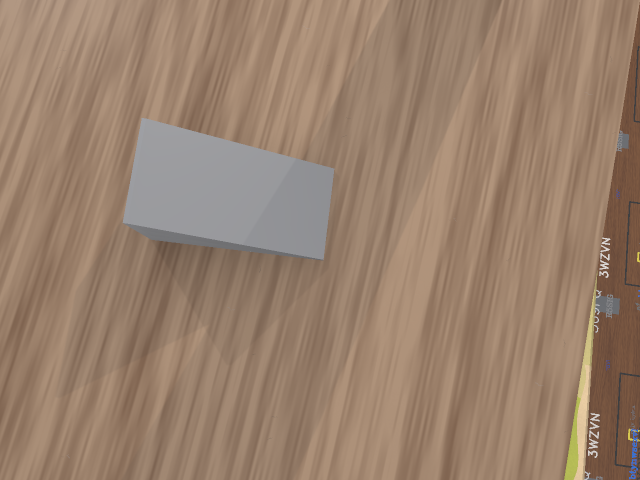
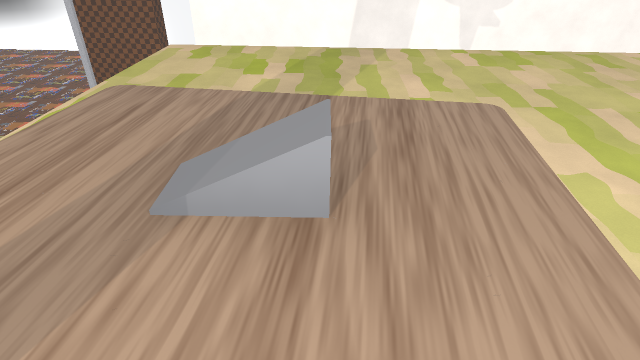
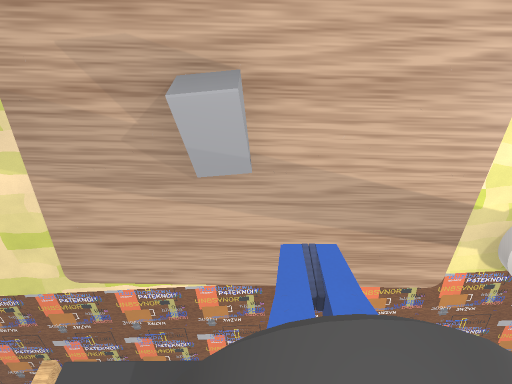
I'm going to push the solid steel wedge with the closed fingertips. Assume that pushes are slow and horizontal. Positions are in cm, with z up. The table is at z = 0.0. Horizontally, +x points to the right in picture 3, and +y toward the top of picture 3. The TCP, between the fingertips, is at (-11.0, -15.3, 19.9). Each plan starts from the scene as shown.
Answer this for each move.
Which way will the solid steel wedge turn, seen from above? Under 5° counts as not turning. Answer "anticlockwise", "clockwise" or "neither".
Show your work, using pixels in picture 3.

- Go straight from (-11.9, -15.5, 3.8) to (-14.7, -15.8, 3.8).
Center of mass: (213, 119)
Path: (266, 89) to (224, 93)
Looking along the push, its line passes 2.7 cm right of the center of mass.
Pushing on the right turns it counterclockwise.
Answer: anticlockwise

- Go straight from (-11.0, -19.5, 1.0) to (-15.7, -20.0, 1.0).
Center of mass: (213, 119)
Path: (275, 128) to (217, 133)
Looking along the push, its line passes 1.4 cm left of the center of mass.
Pushing on the left turns it clockwise.
Answer: clockwise

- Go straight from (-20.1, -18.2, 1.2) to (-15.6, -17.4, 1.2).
Center of mass: (213, 119)
Path: (157, 112) to (216, 103)
Looking along the push, its line passes 1.1 cm left of the center of mass.
Pushing on the left turns it clockwise.
Answer: clockwise
